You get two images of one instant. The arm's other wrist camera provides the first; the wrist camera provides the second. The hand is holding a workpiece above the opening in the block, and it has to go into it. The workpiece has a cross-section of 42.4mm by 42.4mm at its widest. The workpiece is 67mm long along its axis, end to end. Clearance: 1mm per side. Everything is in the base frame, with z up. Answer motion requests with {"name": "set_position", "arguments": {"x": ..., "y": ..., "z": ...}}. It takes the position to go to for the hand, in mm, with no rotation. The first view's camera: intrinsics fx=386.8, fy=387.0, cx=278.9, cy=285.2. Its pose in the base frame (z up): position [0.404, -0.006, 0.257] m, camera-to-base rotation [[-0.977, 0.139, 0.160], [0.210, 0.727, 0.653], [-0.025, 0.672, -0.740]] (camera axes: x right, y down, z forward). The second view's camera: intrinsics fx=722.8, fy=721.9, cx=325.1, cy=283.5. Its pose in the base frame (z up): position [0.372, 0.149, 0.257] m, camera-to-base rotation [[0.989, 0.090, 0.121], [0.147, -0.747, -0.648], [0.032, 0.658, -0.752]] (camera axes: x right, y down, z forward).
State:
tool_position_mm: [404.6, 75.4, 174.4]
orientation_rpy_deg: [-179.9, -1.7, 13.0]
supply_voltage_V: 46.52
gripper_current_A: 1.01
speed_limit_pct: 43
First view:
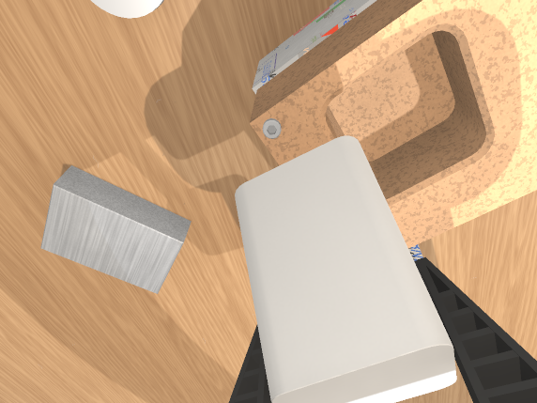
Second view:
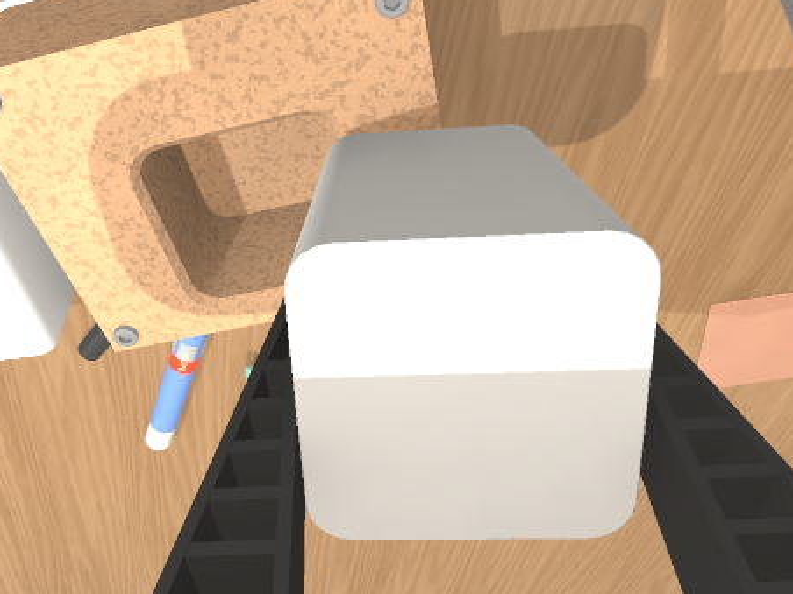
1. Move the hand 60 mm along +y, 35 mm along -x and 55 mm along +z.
{"name": "set_position", "arguments": {"x": 369.6, "y": 135.4, "z": 229.4}}
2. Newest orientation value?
[-179.9, -1.7, 13.0]
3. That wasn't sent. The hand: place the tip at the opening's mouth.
{"name": "set_position", "arguments": {"x": 369.1, "y": 62.8, "z": 159.5}}
